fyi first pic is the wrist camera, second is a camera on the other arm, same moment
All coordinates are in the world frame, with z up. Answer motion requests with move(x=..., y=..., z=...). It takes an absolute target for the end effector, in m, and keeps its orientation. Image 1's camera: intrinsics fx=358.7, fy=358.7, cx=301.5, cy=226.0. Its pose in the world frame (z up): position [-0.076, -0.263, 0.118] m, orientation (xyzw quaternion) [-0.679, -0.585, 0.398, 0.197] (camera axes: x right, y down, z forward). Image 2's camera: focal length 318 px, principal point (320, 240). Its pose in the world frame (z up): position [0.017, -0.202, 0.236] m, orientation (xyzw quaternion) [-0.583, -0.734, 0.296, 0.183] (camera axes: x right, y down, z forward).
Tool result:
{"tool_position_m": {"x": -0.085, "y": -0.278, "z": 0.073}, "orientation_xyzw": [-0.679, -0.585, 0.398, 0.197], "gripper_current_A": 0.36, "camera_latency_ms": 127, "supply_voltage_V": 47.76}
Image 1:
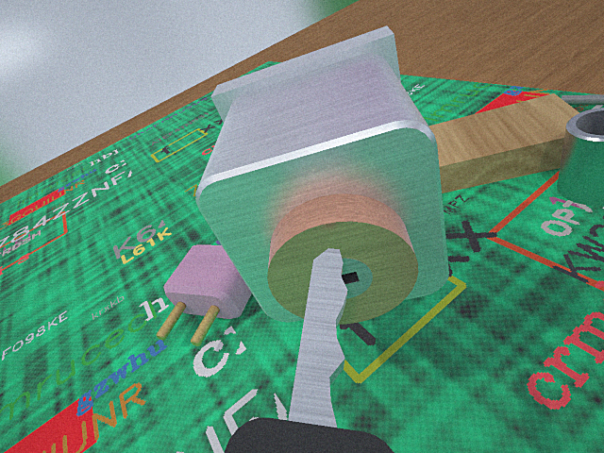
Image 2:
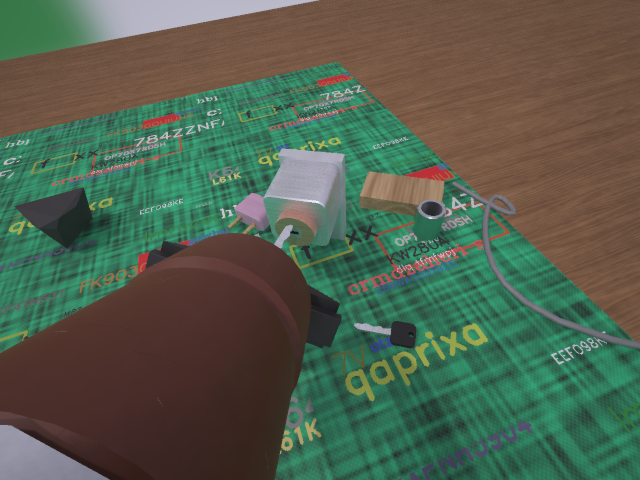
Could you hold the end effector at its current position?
move(x=-0.085, y=-0.278, z=0.073)
